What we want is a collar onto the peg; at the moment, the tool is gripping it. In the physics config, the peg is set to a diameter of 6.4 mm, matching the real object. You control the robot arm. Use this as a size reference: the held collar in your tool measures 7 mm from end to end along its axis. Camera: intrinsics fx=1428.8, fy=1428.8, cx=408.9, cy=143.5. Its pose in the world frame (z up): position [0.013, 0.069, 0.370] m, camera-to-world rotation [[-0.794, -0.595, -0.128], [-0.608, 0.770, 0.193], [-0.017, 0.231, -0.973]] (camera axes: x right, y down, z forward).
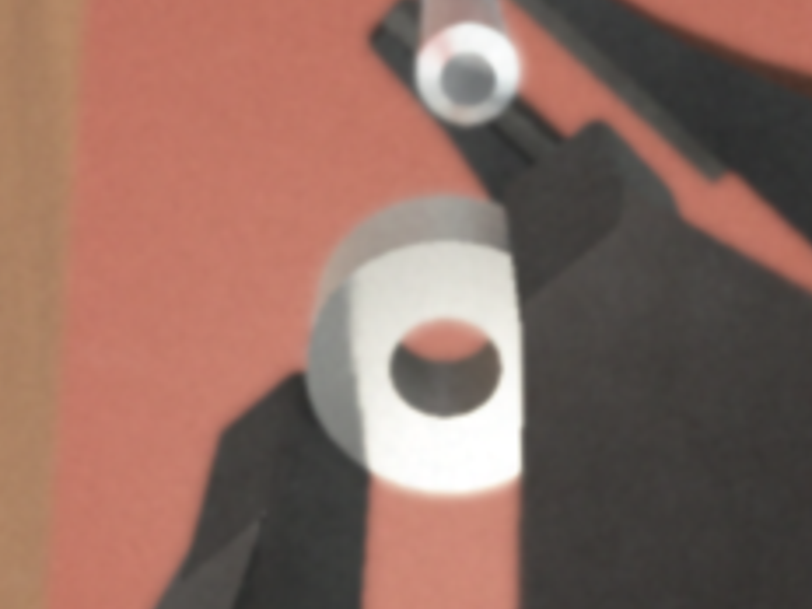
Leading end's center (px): (444, 312)
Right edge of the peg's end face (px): (496, 77)
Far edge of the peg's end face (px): (469, 107)
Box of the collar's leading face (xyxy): [314, 192, 574, 425]
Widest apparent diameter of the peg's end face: 58 px
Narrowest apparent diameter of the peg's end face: 56 px
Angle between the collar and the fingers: 0 degrees
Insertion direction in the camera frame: [0.02, -0.24, 0.97]
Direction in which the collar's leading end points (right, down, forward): [0.01, -0.35, 0.94]
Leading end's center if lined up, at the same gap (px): (468, 82)
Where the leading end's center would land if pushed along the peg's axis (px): (444, 306)
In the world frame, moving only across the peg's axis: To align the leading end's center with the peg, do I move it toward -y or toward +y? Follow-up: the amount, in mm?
12.9 mm -y
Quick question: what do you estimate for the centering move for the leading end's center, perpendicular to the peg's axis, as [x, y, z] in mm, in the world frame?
[8.1, -12.9, 0.1]
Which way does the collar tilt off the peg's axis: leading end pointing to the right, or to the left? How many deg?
0 degrees
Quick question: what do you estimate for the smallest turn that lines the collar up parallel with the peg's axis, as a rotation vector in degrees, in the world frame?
[5, 5, 0]
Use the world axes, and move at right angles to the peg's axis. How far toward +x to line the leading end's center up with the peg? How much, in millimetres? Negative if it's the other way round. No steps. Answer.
8.1
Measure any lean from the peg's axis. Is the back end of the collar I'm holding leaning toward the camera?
No.
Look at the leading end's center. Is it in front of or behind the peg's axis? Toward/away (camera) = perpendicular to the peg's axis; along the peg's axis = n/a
Behind
